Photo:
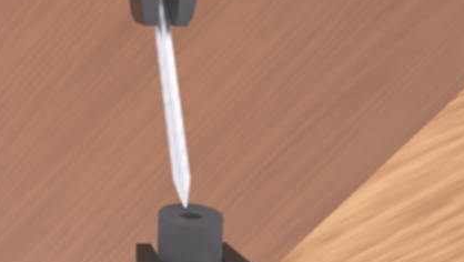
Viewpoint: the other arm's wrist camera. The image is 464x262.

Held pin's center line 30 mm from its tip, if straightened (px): (191, 43)
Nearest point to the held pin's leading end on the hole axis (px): (190, 213)
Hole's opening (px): (190, 214)
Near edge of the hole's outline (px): (190, 218)
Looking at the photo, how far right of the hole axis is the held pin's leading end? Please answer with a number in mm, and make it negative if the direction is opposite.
-1.0
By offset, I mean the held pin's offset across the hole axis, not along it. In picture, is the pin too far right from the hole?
No
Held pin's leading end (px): (185, 207)
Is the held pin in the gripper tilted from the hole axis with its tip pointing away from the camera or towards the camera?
Towards
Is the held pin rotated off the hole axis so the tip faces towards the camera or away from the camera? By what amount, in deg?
Towards, 31.4°
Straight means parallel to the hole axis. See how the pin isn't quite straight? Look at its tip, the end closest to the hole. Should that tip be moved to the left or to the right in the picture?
Left
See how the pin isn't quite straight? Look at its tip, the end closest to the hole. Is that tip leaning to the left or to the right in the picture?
Right
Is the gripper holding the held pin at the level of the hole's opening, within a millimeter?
Yes
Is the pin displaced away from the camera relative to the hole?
Yes
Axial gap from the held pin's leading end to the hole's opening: 0.3 mm
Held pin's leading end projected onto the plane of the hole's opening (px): (185, 208)
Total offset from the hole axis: 2.9 mm
